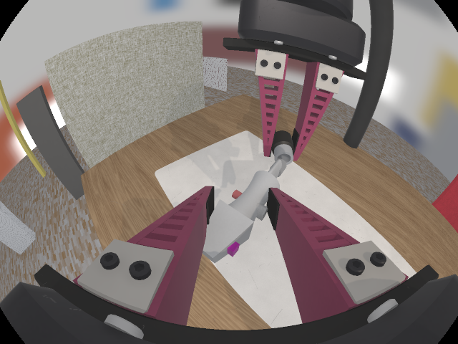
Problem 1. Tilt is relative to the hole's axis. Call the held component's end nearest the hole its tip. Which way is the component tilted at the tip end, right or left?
Right
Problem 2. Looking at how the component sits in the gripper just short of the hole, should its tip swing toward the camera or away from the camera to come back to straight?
Its tip should swing 14.3° toward the camera.
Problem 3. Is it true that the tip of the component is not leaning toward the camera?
Yes
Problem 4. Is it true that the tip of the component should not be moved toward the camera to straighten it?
No
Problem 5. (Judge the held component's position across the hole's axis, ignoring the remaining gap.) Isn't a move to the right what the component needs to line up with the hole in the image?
Yes
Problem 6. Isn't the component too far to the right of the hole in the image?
No
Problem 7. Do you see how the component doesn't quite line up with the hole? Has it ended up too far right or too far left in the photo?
It's ended up too far left.
